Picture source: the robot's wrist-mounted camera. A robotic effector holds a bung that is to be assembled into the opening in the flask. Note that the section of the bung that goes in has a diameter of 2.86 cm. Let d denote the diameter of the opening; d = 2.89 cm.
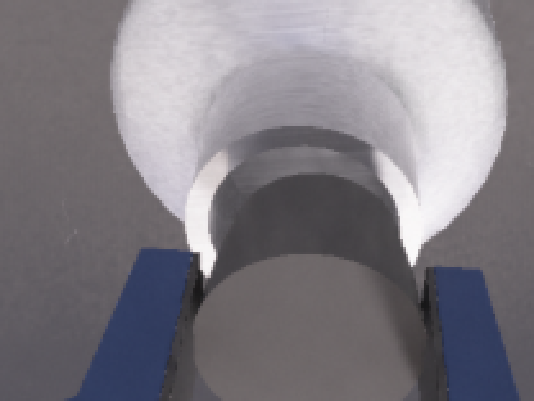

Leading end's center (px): (316,247)
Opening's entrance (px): (305,230)
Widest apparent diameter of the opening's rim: 194 px
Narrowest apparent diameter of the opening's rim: 159 px
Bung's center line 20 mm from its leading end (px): (311,334)
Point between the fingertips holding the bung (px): (313,300)
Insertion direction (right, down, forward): [-0.08, -0.65, 0.76]
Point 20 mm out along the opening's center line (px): (299,313)
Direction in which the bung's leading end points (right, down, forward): [-0.08, -0.65, 0.76]
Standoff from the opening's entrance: 4.6 mm
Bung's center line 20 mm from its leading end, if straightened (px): (311,334)
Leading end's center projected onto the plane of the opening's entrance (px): (317,229)
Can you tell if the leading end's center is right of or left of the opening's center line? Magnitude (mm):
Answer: Right, 1.8 mm
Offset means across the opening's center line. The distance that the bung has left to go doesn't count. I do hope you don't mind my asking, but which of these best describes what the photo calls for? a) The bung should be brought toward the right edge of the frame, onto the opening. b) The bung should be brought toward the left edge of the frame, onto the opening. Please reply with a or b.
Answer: b
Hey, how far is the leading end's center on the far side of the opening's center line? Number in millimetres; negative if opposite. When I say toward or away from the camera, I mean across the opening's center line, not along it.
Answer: -0.4
